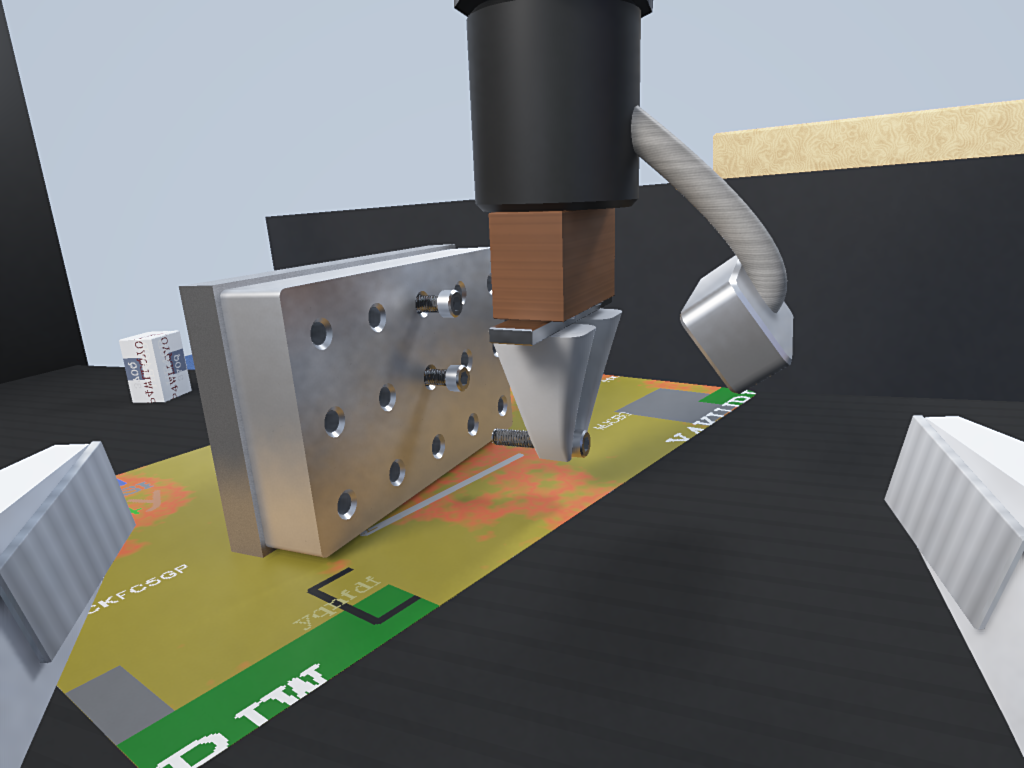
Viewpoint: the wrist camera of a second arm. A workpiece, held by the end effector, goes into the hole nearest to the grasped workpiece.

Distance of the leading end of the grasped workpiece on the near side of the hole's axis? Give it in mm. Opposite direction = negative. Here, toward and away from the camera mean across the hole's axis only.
-0.1
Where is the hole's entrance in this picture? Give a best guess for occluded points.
x=438, y=446
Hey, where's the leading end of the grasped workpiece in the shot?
x=495, y=436
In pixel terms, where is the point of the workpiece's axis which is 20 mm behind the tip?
x=533, y=439
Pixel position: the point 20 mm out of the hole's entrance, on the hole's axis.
x=474, y=449
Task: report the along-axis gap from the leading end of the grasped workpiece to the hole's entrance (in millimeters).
30.6
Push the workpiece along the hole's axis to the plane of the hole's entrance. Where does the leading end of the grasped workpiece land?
x=440, y=432
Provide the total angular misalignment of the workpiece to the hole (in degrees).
0
